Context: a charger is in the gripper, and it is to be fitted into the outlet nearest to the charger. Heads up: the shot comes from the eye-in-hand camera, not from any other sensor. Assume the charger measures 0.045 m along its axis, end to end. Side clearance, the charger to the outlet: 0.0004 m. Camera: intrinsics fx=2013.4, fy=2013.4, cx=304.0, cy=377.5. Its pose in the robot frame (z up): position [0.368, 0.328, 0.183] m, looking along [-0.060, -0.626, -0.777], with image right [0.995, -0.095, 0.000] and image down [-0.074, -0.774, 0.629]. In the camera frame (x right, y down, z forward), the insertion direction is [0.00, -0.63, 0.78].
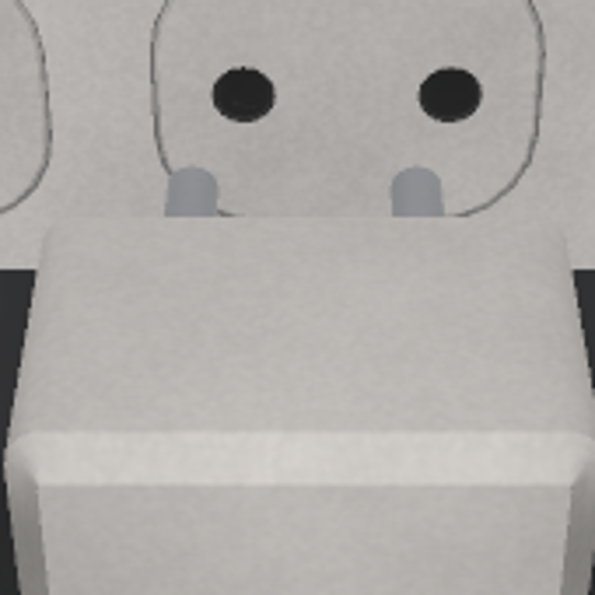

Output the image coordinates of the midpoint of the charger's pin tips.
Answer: [304, 184]
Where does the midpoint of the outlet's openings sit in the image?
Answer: [346, 95]
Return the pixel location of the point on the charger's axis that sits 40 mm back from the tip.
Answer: [304, 503]
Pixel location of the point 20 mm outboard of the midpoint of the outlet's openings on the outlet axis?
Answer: [350, 218]
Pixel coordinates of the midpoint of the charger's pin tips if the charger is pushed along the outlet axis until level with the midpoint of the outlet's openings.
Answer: [304, 84]
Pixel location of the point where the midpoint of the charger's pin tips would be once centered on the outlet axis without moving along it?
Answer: [350, 196]
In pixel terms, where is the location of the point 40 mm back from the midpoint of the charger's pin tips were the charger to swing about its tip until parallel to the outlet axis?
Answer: [304, 503]
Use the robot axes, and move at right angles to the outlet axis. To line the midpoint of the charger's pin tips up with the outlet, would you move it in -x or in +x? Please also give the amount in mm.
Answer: +x, 4 mm
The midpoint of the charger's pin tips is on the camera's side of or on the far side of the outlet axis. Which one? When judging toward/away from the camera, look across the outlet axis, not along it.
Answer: camera's side
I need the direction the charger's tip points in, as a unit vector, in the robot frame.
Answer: [0.00, 0.00, -1.00]
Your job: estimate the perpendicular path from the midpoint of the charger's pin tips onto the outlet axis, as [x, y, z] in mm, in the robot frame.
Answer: [3.8, -1.5, 0.0]
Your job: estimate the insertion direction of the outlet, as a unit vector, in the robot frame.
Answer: [0.00, 0.00, -1.00]
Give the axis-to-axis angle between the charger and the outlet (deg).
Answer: 0 deg
